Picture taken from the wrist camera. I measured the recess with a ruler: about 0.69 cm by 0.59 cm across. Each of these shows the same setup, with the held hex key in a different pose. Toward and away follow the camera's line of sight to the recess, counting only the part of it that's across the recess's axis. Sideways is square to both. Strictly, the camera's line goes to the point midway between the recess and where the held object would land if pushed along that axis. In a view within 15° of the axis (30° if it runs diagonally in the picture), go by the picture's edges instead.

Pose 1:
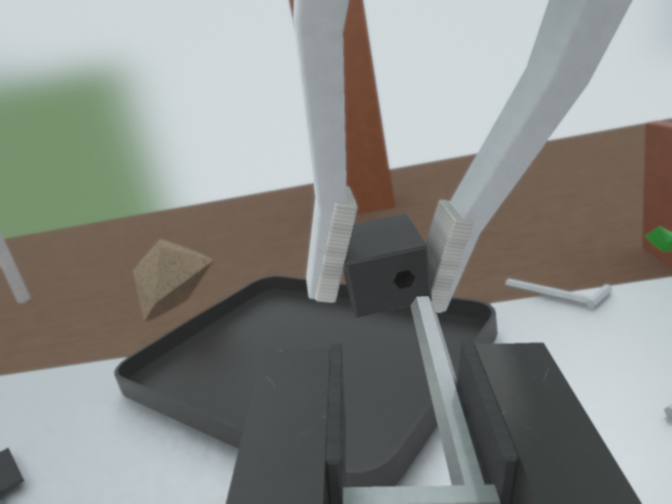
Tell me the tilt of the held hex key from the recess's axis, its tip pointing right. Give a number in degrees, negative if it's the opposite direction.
6
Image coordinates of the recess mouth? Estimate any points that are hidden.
[404, 279]

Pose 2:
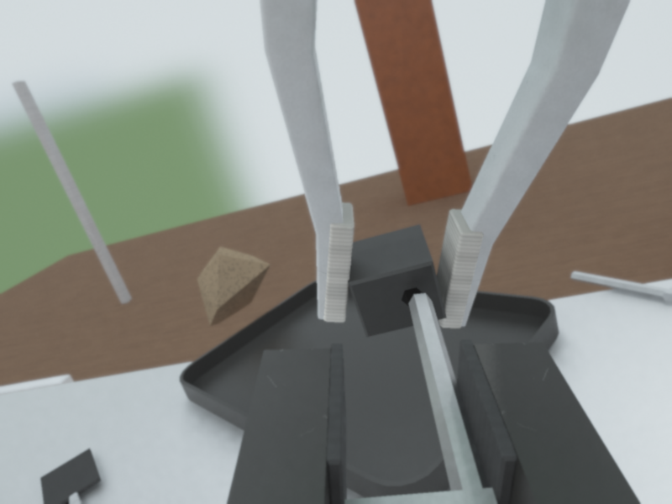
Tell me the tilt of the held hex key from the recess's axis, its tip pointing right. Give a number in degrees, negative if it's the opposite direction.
0
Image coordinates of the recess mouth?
[412, 297]

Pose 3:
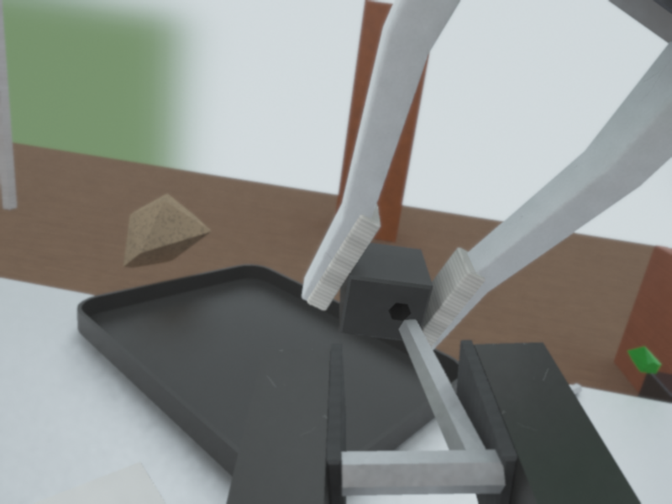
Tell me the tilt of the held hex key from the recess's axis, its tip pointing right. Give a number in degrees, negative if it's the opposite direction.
-5
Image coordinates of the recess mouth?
[399, 311]

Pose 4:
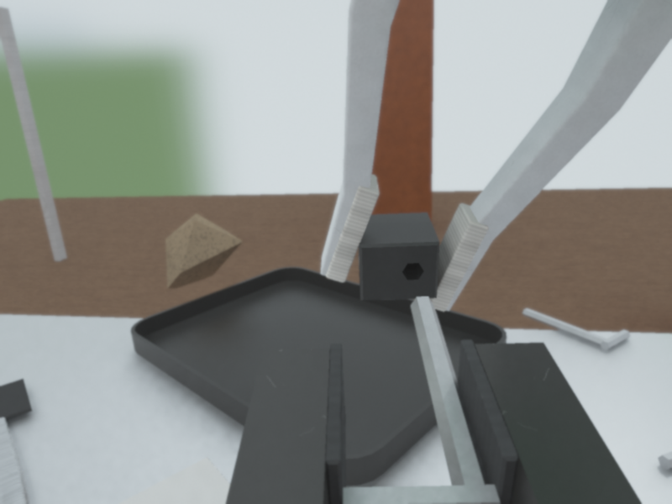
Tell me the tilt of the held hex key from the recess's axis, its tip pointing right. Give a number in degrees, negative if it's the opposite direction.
0
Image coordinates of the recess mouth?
[413, 271]

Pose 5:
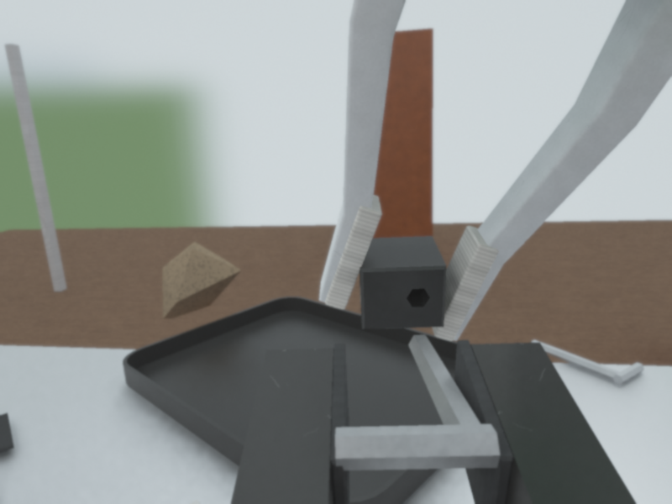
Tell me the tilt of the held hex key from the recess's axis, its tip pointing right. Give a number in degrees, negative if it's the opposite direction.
-4
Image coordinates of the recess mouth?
[418, 297]

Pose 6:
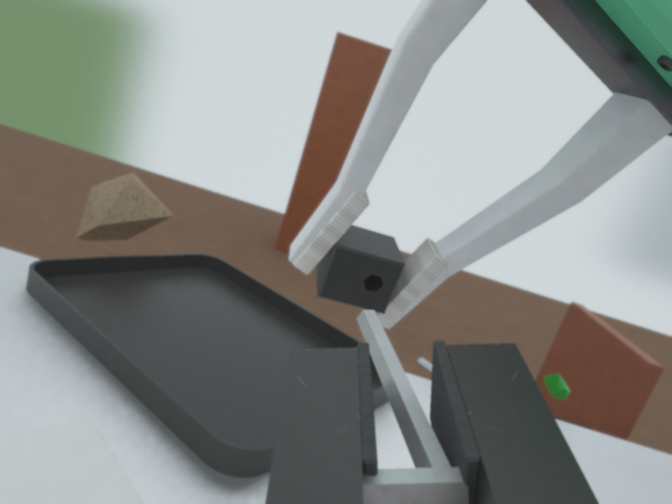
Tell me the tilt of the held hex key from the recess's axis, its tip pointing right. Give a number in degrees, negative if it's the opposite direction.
-6
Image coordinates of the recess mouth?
[373, 283]

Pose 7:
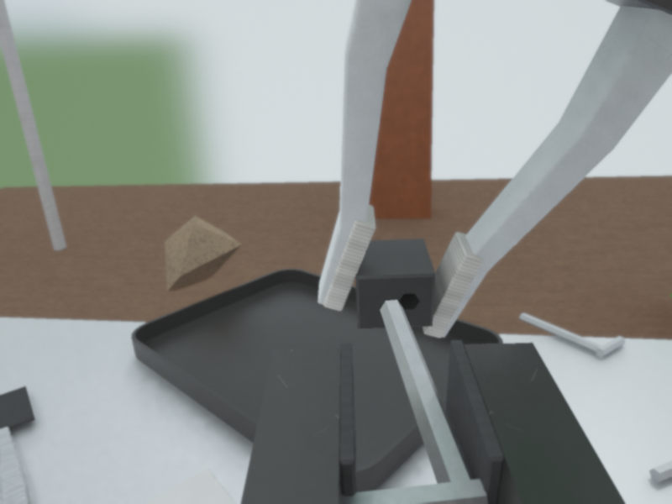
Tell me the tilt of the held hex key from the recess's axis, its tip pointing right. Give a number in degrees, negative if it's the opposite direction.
-6
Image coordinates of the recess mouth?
[409, 301]

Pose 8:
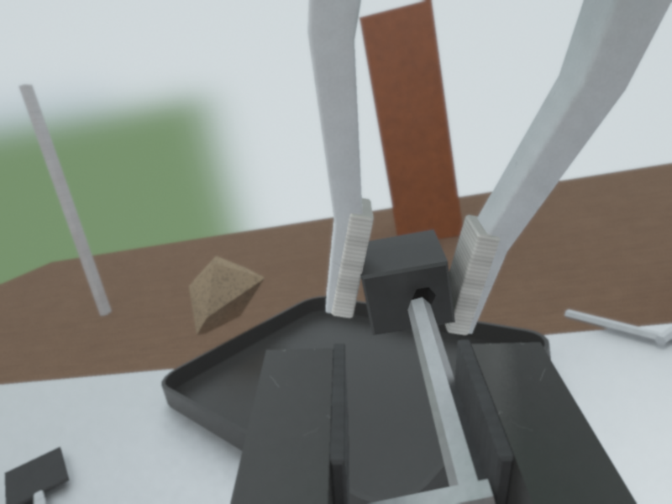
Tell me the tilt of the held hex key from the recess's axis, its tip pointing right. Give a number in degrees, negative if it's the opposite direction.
0
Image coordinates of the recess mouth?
[424, 297]
